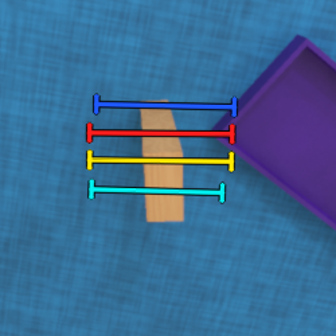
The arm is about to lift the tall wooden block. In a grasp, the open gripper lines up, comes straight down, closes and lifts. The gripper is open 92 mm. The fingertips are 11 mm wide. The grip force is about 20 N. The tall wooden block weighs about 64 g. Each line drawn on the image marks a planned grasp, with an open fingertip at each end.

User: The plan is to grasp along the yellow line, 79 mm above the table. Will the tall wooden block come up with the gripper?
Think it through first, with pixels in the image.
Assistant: Open fingertips: [89, 159] and [231, 161]
Way in: clear.
The fingers overlap it by 25 mm from their tips.
Width at the pads: 22 mm
Once gripped, the pads press on it head-on.
Weight: about 64 g
Center of mass: [158, 152], 6 mm horizontally from the middle of where it's gripped
The pads can hold that.
Answer: Yes.
